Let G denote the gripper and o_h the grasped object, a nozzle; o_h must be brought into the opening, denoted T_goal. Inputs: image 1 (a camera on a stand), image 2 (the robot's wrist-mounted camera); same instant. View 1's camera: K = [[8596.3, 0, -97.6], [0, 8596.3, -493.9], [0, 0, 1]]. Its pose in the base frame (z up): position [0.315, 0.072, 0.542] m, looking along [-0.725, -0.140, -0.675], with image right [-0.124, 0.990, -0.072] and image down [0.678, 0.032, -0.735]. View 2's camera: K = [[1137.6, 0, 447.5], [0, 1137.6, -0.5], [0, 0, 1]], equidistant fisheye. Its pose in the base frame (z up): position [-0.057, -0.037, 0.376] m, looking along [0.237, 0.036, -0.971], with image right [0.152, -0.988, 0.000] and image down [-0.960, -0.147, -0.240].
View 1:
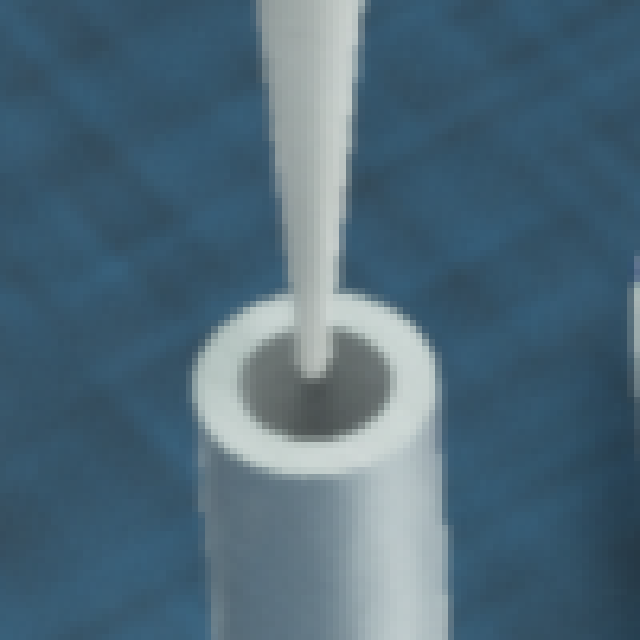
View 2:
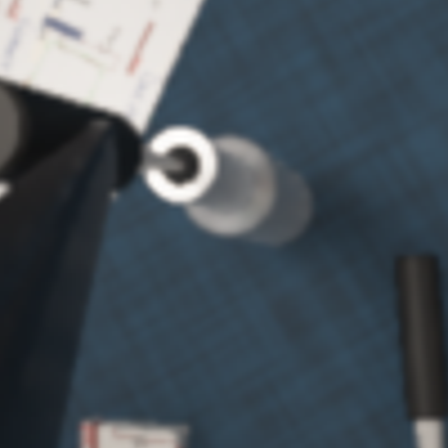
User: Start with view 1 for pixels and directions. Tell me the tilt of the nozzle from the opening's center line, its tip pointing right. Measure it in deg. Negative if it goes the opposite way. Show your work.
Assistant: Tip at (313, 366)
20 mm back along its center line: (310, 136)
If it were straight, that would be at (300, 149)
The difference has a component of 11.2 px right
At about 16.3 px/mm, that's 11.2 / 16.3 = 0.7 mm
Its rear end leans asin(0.7 / 20) = 2° that way, so its tip points left
Answer: -2
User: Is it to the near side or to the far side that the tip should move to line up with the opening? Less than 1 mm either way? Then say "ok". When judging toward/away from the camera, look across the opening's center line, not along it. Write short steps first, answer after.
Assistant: View 1: tip at (313, 366), opening at (315, 383)
View 2: tip at (179, 165), opening at (180, 164)
Let g be the gap along the axis, d the offset away from view 1's camera, and s the offset to the right in view 1
s ≈ -0.1 mm
In view 1 it looks 1.0 mm out along the axis: 0.66 g + 0.75 d = 1.0
In view 2 it looks 0.2 mm across the axis (down is positive): 0.94 d + 0.35 s = 0.2
Solving: g = 1.2 mm, d = 0.3 mm
Answer: ok
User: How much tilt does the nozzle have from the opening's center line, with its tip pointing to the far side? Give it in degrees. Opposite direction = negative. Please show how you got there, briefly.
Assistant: Tip at (313, 366)
20 mm back along its center line: (310, 136)
If it were straight, that would be at (300, 149)
The difference has a component of 13.1 px to the far side
At about 11.92 px/mm, that's 13.1 / 11.92 = 1.1 mm
Its rear end leans asin(1.1 / 20) = 3° that way, so its tip points to the near side
Answer: -3
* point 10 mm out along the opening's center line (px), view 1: (309, 276)
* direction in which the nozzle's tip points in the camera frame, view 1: [0.04, 0.77, 0.63]
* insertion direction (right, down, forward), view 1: [0.07, 0.73, 0.67]
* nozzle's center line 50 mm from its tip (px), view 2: (103, 151)
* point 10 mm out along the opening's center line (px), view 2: (169, 160)
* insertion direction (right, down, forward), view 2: [0.00, 0.24, 0.97]
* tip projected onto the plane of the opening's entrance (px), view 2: (180, 165)
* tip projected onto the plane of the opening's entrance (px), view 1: (314, 380)
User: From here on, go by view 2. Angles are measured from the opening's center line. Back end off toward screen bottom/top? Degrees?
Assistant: Toward screen bottom, 3°
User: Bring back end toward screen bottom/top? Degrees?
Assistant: Toward screen top, 3°
